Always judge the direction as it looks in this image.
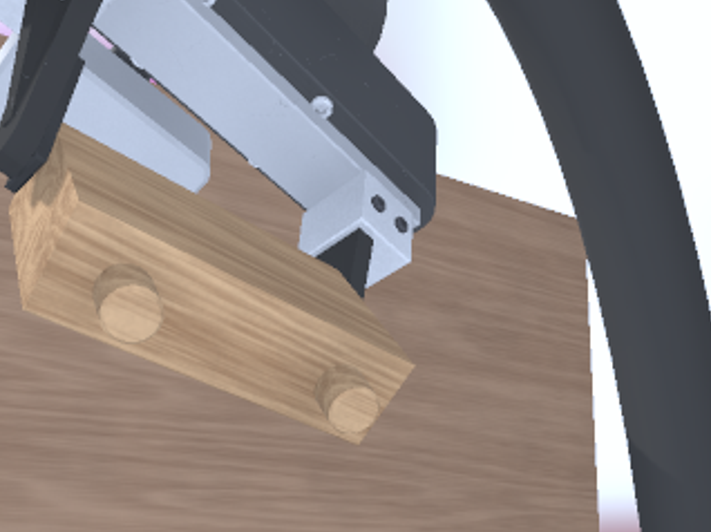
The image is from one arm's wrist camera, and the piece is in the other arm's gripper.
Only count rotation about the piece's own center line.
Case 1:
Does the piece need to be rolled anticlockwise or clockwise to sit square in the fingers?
clockwise
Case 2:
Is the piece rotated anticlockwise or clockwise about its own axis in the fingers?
anticlockwise
